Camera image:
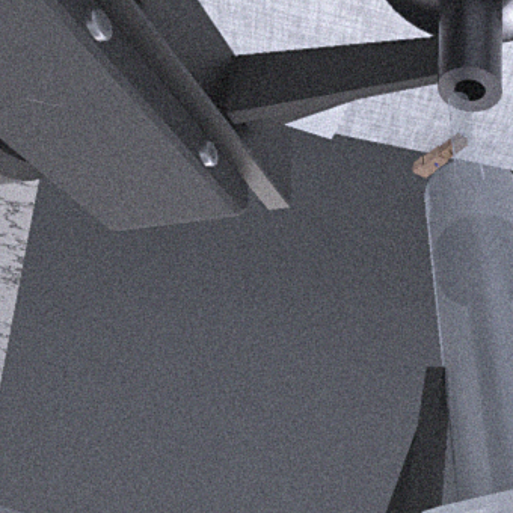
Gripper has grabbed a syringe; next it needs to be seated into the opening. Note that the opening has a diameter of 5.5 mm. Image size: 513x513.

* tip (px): (458, 101)
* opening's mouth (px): (470, 90)
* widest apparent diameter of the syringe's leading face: 21 px
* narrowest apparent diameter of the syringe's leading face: 18 px
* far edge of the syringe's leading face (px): (458, 110)
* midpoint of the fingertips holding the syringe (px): (511, 375)
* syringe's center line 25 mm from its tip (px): (473, 199)
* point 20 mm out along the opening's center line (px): (468, 188)
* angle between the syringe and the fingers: 9°
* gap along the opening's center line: 1.6 mm
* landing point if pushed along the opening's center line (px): (458, 93)
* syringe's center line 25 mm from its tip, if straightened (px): (455, 225)
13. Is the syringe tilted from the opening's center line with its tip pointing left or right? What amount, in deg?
6° left
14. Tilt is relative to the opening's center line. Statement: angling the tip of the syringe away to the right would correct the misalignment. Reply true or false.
true
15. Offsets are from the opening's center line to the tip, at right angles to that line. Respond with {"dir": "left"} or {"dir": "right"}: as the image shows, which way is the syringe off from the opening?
{"dir": "left"}
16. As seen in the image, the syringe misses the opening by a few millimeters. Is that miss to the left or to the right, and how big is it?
To the left, 2.0 mm
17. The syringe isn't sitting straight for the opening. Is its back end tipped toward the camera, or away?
Toward
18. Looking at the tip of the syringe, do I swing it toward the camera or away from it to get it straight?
Toward
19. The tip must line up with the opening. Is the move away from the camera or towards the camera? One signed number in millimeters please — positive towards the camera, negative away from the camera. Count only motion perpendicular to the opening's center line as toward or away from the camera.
1.1
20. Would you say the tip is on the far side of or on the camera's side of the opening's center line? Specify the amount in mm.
1.1 mm to the far side
